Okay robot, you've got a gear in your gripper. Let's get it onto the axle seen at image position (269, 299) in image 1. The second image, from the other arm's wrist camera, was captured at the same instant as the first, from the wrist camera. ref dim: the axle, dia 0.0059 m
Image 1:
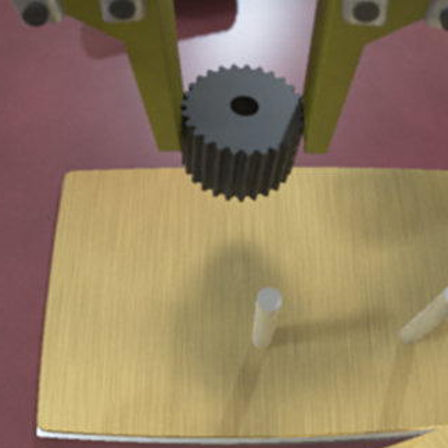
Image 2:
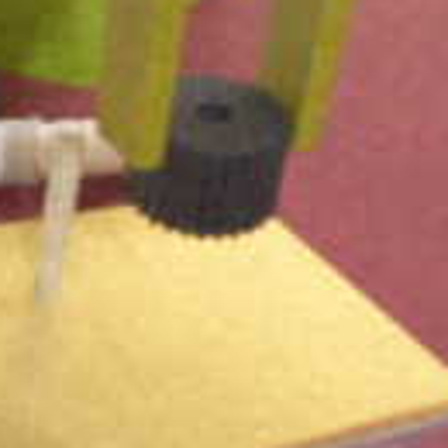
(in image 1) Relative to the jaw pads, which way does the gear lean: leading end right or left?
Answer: Left
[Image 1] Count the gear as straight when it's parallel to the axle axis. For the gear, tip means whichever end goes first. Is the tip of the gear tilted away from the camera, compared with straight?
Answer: No
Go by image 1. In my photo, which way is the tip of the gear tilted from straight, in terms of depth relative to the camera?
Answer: Toward the camera
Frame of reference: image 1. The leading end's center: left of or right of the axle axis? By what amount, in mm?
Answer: Left, 9.7 mm
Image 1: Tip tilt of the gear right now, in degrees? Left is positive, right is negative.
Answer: +4.9°
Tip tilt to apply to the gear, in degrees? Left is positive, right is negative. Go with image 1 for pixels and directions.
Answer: -4.9°
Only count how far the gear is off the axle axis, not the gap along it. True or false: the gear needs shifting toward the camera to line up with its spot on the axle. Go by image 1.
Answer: True
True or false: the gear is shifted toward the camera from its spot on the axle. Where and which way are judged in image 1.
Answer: False
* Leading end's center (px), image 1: (237,155)
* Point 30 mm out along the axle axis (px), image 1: (278,248)
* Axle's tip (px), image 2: (71,126)
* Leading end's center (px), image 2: (200,195)
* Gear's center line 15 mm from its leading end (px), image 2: (211,129)
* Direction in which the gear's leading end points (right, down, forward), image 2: [-0.17, 0.86, 0.49]
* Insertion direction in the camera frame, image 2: [-0.19, 0.91, 0.37]
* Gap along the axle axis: 3.2 mm
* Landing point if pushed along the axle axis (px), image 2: (197,210)
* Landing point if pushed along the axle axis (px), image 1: (237,161)
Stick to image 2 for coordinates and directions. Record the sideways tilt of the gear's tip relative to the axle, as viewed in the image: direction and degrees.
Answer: Right, 1.7°
